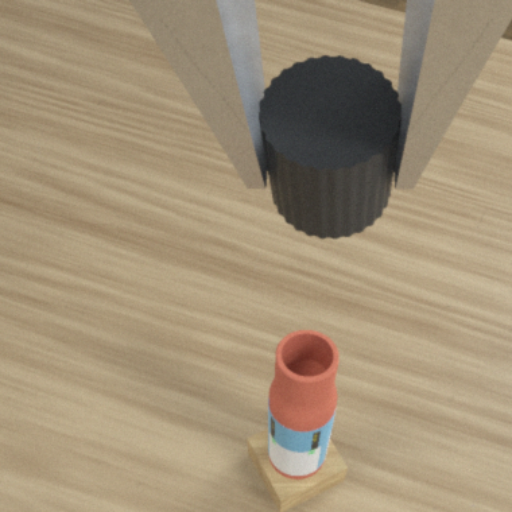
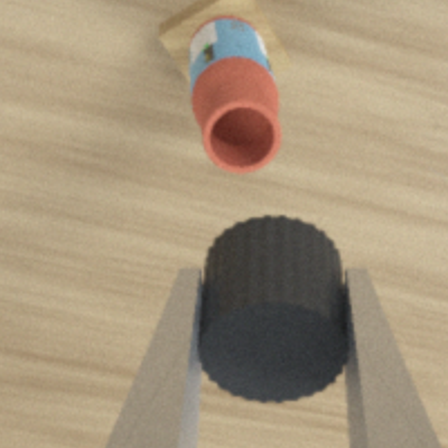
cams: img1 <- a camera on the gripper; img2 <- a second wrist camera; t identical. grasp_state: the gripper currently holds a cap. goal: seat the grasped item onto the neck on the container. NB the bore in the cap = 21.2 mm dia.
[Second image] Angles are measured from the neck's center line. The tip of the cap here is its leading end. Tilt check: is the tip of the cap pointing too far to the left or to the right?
right

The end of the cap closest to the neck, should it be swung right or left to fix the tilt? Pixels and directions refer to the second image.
It should be swung left.

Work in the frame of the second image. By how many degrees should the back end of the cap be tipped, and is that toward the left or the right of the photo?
8°, toward the right.

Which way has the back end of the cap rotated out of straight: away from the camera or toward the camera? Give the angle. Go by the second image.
Away from the camera, 13°

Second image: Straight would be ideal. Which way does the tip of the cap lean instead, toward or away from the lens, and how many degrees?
Toward the lens, 13°

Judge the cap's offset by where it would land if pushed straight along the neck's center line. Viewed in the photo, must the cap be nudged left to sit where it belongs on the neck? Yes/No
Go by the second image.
Yes
